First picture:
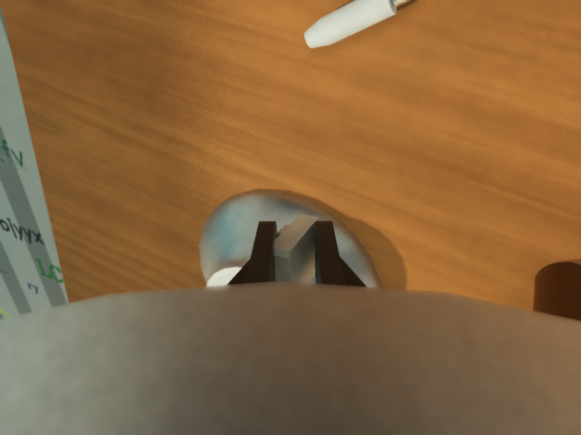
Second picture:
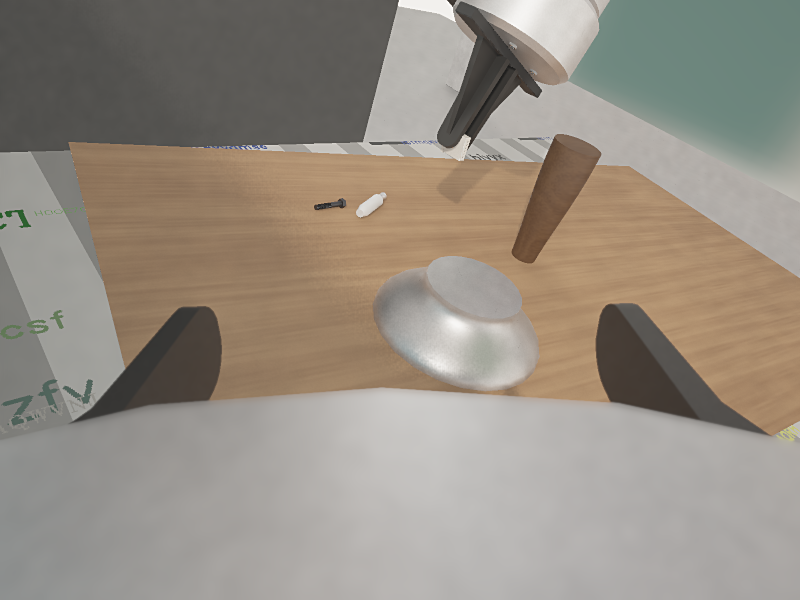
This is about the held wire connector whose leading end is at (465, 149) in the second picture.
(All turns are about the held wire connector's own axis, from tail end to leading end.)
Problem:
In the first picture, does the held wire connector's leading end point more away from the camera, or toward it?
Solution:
Away
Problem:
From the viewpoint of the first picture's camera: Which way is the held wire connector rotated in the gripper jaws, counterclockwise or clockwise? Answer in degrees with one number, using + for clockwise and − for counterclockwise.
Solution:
+24
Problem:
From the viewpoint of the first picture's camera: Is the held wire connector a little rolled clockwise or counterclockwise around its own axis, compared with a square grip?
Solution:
Clockwise
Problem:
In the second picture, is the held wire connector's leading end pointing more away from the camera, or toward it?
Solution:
Toward
